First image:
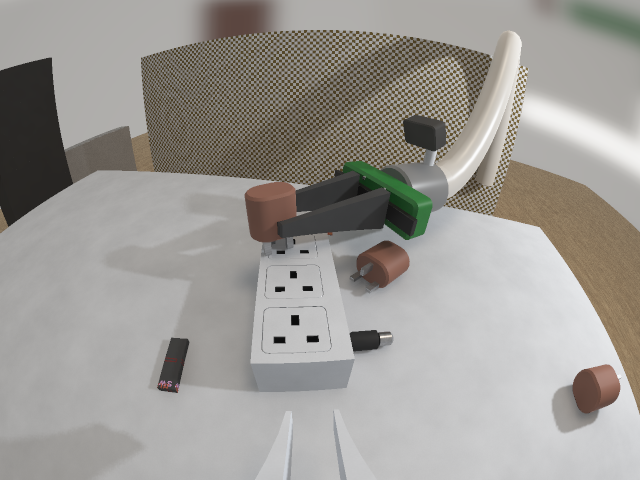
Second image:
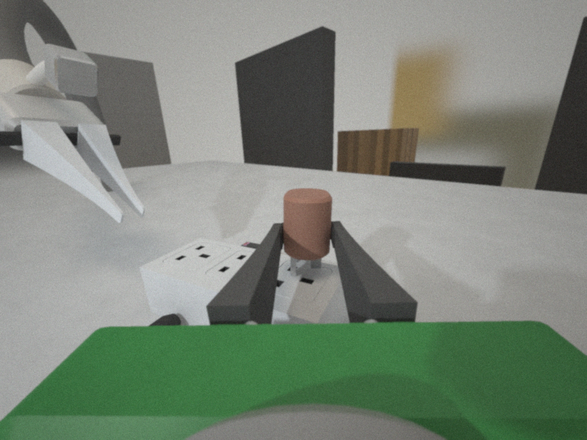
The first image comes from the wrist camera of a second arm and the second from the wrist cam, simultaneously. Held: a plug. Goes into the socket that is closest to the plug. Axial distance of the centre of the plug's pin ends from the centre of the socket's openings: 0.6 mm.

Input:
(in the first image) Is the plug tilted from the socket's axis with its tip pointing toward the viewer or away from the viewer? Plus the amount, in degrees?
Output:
toward, 1°
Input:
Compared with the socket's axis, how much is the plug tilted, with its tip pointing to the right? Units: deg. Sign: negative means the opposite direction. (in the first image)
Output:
2
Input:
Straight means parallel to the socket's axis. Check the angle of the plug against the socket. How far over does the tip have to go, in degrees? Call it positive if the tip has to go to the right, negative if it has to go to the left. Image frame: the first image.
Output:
-2°
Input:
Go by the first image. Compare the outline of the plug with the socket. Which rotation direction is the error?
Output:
Counterclockwise
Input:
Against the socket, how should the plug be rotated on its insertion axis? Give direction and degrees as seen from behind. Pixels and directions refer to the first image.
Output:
Clockwise 24°
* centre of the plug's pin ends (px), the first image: (275, 246)
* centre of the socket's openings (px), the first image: (292, 246)
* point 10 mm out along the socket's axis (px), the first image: (292, 237)
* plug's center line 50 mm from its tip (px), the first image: (270, 198)
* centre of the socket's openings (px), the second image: (297, 278)
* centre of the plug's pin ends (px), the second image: (306, 267)
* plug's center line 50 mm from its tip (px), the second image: (307, 204)
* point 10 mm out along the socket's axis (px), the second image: (296, 266)
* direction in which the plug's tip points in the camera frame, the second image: [0.00, 0.95, 0.30]
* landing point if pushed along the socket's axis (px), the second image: (306, 267)
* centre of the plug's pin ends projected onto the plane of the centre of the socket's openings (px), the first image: (275, 246)
